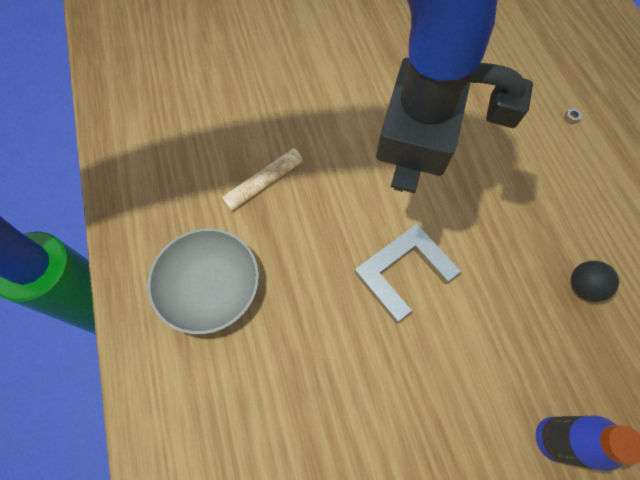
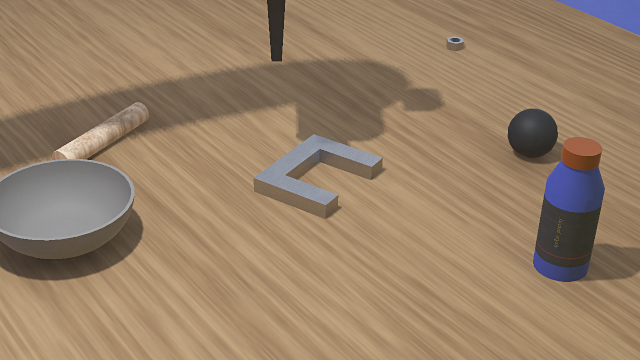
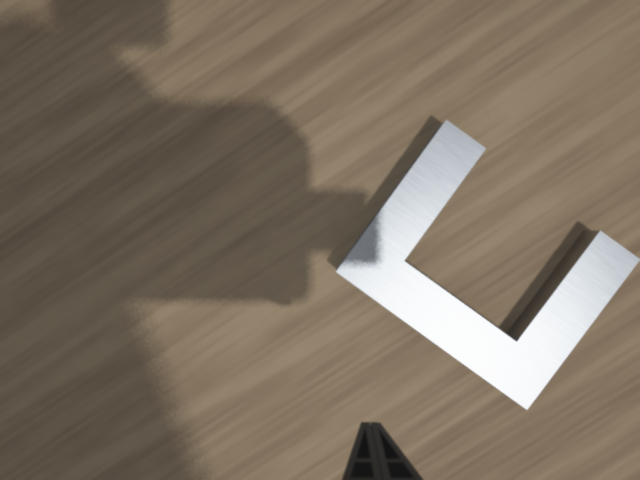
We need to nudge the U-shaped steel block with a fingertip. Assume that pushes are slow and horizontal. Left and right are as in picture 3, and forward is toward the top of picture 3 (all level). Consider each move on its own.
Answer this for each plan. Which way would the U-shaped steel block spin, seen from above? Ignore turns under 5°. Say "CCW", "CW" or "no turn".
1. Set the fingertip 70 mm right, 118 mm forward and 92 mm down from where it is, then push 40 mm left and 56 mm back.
CCW
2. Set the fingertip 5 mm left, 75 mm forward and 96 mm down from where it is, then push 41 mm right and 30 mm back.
no turn
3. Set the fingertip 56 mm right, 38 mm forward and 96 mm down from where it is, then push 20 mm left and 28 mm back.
no turn
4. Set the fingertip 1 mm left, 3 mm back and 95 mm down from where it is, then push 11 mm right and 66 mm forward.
CW
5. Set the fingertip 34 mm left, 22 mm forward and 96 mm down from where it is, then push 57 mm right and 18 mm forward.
CW
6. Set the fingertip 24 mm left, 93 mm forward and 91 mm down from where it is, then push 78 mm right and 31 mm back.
CW
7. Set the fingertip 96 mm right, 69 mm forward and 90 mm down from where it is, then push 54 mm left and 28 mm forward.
CCW
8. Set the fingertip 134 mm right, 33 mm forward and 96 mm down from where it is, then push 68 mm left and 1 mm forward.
CCW
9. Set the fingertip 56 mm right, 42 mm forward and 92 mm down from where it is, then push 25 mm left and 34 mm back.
no turn
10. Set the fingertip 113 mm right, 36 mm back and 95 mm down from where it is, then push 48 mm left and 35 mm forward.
CW
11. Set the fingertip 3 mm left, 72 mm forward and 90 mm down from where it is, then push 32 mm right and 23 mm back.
no turn
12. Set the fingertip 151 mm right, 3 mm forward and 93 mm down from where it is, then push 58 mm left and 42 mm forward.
CCW
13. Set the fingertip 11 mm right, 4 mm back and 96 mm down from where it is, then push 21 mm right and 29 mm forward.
CW
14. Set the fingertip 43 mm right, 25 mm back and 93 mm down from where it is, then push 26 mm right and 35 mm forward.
CCW
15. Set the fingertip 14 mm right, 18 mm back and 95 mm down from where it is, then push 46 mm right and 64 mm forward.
no turn
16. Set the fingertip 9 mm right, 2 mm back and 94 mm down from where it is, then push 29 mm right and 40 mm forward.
CW
